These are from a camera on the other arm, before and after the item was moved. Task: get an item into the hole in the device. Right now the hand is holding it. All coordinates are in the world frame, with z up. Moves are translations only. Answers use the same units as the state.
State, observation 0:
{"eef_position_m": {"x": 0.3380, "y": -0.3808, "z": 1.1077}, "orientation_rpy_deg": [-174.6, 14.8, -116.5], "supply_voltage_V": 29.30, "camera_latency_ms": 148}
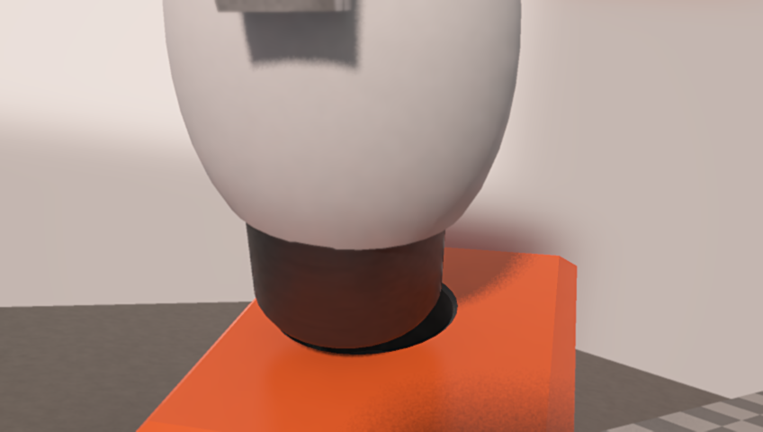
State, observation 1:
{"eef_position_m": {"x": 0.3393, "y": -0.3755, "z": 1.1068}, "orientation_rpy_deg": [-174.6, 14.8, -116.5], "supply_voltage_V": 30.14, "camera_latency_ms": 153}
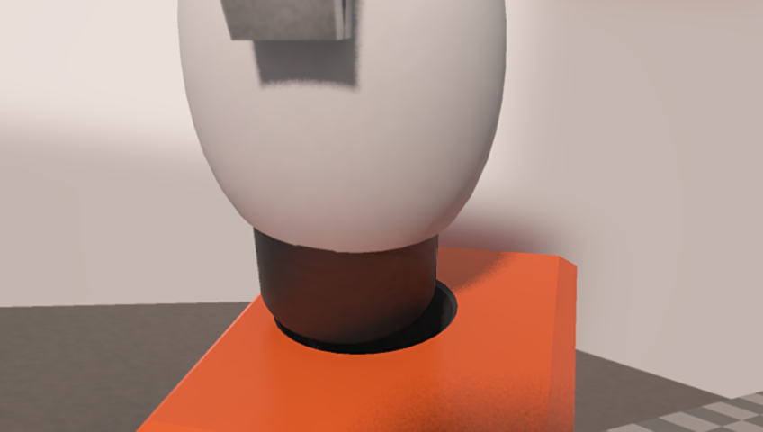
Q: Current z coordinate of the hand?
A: 1.1068
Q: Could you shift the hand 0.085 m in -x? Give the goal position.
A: {"x": 0.2543, "y": -0.3755, "z": 1.1068}
